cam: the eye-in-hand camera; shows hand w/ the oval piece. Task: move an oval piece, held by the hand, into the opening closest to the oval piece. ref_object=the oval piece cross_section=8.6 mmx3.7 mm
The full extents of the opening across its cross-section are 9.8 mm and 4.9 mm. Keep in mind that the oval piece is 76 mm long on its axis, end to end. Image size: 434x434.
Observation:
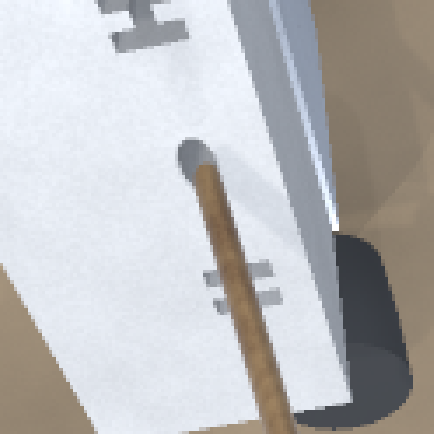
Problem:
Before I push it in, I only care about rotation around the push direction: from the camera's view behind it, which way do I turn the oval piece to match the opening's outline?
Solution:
Counterclockwise

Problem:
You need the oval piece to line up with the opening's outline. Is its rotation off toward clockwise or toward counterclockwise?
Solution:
It's off toward clockwise.

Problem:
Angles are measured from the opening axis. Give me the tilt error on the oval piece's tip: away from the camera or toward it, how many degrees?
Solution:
Toward the camera, 8°

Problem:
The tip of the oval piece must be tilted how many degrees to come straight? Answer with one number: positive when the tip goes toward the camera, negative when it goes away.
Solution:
-8°

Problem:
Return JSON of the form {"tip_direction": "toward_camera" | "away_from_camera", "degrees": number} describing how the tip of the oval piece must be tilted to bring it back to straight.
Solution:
{"tip_direction": "away_from_camera", "degrees": 8}

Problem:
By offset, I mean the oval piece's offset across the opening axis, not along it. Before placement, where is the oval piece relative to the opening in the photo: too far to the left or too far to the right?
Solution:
It's too far to the right.

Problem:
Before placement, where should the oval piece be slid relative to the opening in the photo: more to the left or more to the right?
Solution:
It should be slid more to the left.

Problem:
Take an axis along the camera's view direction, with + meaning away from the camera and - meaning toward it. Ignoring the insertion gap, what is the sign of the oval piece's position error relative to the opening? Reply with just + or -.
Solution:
-

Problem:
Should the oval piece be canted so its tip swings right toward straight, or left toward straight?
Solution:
Right

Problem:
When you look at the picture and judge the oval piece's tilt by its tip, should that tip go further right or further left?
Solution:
The tip should go further right.

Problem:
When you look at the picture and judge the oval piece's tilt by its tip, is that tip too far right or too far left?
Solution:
The tip is too far left.
